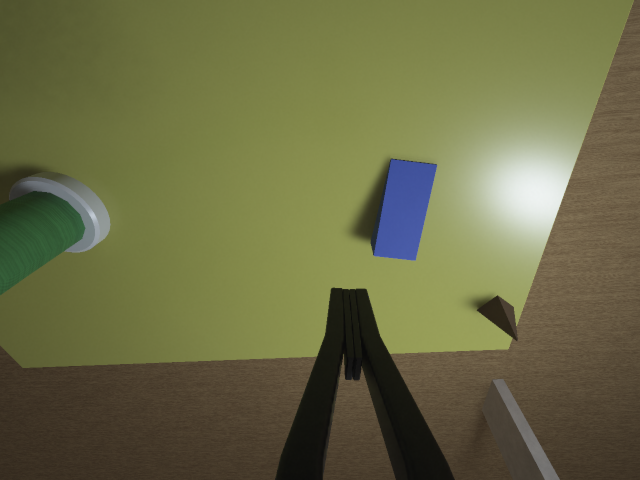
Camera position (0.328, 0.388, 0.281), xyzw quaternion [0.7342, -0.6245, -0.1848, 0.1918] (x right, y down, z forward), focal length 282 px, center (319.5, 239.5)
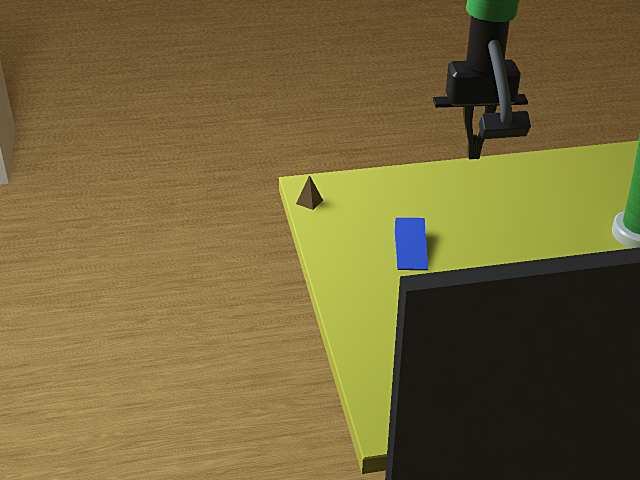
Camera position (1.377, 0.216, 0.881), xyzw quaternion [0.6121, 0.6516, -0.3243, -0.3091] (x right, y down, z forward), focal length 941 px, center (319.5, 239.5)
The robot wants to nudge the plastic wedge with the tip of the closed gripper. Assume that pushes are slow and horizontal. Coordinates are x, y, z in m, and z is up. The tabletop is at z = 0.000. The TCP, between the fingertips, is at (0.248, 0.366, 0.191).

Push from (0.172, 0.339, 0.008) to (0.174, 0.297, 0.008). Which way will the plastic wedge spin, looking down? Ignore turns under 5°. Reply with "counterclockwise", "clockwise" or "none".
counterclockwise
